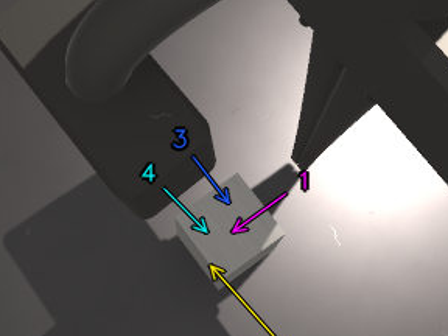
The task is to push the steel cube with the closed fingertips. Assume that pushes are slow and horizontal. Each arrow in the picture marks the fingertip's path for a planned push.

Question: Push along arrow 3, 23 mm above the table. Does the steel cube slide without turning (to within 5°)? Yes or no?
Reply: No
